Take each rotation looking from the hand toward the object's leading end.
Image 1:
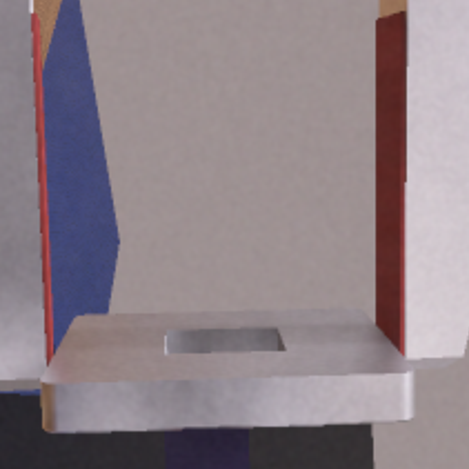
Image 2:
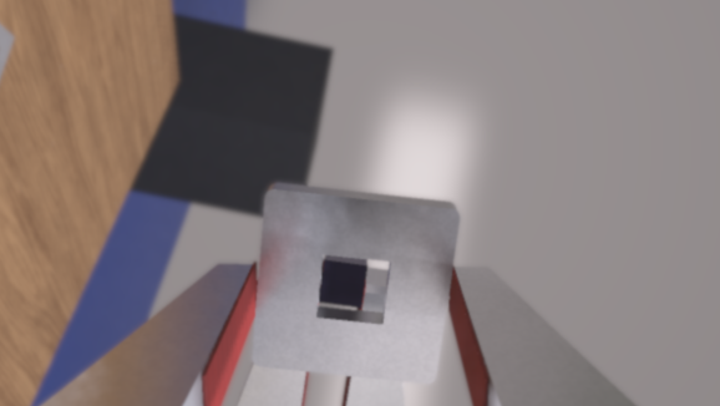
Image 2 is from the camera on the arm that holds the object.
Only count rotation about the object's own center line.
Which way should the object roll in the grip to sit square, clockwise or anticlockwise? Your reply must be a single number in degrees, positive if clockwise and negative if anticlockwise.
-6
